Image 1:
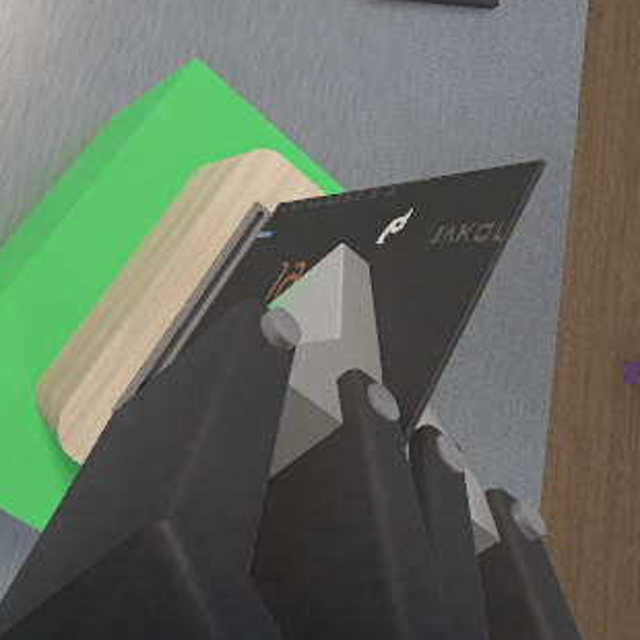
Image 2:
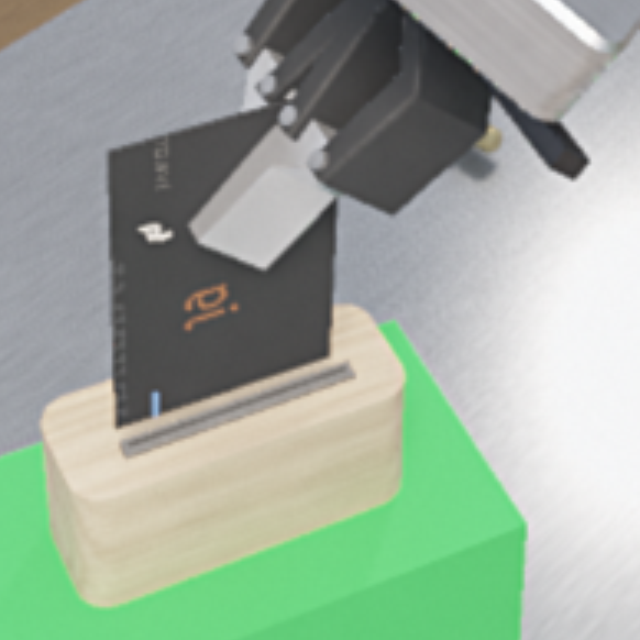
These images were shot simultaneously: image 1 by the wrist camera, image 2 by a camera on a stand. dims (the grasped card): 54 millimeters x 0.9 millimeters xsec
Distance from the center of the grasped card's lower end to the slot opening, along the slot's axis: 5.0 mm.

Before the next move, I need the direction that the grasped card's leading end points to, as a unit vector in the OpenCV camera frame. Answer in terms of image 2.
[-0.08, 0.83, 0.55]

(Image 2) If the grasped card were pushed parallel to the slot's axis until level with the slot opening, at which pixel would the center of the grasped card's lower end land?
(225, 407)

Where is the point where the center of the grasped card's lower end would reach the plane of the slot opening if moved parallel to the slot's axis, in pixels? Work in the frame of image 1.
(209, 295)

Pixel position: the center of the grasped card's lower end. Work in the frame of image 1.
(217, 296)

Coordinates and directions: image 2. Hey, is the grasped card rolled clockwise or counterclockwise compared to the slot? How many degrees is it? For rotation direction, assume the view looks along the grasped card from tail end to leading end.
0°

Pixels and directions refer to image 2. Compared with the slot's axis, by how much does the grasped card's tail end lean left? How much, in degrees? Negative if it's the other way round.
-2

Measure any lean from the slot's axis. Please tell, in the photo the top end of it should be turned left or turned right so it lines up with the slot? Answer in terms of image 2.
left

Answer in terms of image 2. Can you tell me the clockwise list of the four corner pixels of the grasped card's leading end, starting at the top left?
(119, 426), (324, 357), (325, 360), (121, 429)

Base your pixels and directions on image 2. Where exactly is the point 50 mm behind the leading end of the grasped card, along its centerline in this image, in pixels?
(226, 238)

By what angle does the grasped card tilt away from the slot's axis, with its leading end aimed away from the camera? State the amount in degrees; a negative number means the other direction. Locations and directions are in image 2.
2

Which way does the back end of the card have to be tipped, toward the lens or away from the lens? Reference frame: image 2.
Away from the lens

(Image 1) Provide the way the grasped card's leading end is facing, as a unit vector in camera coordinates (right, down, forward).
[-0.45, 0.14, 0.88]

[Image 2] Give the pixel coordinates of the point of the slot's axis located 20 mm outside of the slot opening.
(237, 344)

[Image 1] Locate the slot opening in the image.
(198, 305)

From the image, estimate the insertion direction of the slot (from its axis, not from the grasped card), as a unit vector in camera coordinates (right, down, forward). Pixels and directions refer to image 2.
[-0.05, 0.85, 0.53]

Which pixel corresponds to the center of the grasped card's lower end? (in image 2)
(224, 392)

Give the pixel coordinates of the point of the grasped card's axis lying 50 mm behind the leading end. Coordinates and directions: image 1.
(318, 312)

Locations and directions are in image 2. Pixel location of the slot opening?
(239, 405)

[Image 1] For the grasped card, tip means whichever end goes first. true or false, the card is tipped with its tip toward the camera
false

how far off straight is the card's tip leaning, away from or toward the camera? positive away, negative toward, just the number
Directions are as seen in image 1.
+2°

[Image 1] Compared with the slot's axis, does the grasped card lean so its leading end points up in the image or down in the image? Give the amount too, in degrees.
0°
